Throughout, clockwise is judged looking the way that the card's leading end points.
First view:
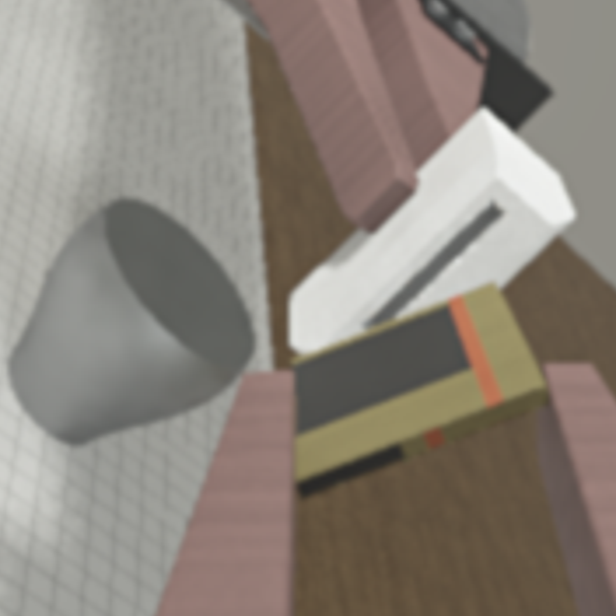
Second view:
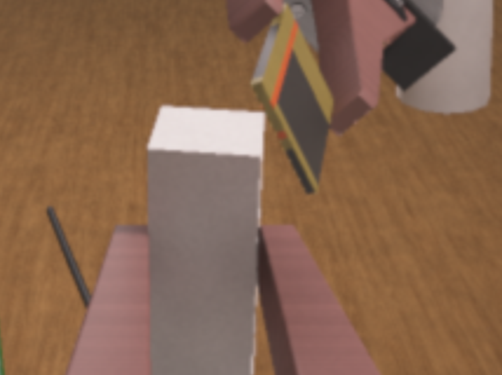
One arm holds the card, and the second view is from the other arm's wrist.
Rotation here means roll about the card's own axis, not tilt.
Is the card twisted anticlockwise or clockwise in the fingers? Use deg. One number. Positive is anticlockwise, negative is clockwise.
20
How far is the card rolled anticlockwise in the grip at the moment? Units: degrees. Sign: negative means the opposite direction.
20
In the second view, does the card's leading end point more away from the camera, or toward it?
toward
